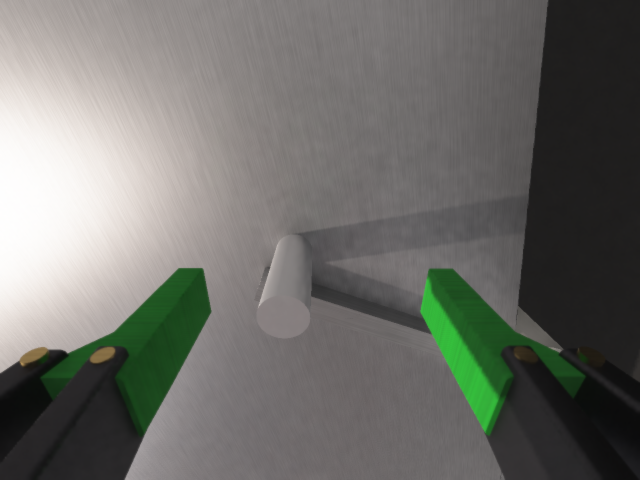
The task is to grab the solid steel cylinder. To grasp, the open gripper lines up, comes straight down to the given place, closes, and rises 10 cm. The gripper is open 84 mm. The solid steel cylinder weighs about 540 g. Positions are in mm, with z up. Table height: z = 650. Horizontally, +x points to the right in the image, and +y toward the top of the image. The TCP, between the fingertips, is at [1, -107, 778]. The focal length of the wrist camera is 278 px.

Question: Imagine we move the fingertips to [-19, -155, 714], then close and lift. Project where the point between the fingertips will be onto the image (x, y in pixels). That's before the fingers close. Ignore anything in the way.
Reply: [287, 296]

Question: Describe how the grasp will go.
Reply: It's held firmly, and lifts cleanly.

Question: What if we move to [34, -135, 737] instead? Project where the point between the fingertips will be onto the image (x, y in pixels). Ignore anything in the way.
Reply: [375, 289]

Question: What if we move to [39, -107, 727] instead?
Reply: [385, 237]
